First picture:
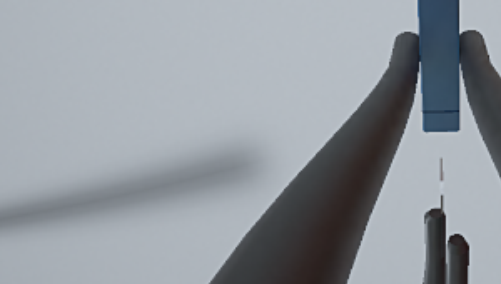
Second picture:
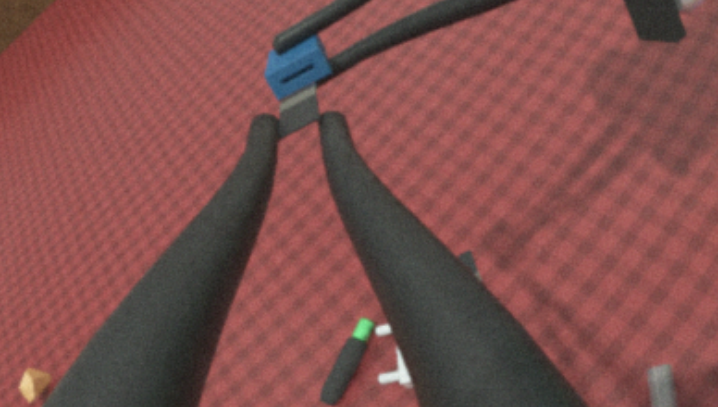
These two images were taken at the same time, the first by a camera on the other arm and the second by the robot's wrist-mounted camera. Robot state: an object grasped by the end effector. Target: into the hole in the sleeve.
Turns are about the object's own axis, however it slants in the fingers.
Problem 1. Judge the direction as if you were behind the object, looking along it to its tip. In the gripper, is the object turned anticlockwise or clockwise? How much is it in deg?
Anticlockwise, 27°
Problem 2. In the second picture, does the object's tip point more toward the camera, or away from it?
Away
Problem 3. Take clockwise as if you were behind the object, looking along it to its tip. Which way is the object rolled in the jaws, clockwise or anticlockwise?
Anticlockwise
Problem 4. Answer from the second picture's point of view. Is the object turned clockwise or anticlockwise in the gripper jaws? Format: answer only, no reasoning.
Anticlockwise
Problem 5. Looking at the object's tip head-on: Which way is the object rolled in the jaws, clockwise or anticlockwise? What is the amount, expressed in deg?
Clockwise, 27°
